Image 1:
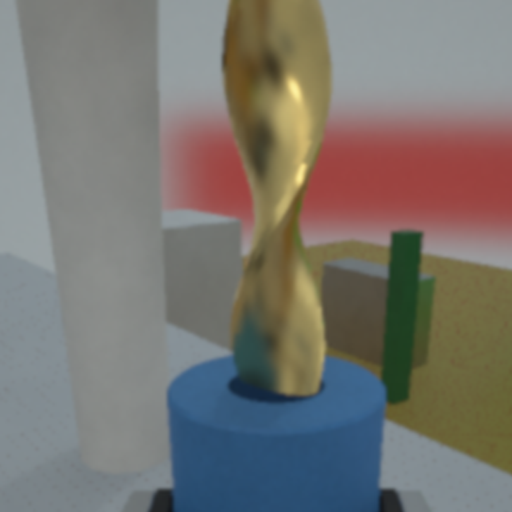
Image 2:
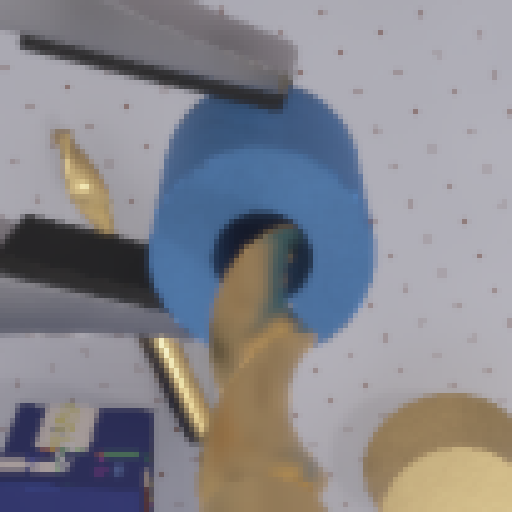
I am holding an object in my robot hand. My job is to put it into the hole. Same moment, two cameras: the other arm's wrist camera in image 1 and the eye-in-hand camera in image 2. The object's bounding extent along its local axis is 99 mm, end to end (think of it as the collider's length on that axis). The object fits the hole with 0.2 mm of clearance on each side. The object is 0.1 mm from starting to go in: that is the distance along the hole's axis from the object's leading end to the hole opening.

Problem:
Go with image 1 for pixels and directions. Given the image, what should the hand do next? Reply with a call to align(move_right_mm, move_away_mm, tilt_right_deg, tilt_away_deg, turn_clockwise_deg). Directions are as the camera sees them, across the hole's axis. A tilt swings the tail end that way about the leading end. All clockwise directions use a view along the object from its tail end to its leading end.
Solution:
align(-0.1, 0.0, 0, 0, 0)

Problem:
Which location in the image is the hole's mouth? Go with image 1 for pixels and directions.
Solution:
x=276, y=384

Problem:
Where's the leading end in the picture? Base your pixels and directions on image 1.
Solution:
x=277, y=383

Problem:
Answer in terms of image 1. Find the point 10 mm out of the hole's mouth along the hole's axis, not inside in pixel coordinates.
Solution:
x=276, y=299

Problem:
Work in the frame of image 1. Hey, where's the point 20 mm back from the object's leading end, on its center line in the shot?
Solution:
x=277, y=202

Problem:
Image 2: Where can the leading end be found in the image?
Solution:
x=262, y=260

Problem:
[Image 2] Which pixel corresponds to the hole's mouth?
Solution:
x=262, y=258

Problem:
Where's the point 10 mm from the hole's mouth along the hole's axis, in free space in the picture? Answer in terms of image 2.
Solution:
x=262, y=294

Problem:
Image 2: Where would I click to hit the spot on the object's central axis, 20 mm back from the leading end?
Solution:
x=263, y=337

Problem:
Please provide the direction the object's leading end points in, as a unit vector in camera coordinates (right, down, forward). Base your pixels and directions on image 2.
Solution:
[-0.04, -0.49, 0.87]

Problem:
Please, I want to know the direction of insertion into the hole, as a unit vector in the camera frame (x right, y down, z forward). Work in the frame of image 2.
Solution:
[-0.04, -0.49, 0.87]

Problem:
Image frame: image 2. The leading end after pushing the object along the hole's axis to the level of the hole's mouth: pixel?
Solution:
x=262, y=259

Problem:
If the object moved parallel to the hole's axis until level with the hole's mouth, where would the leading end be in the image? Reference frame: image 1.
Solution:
x=277, y=384
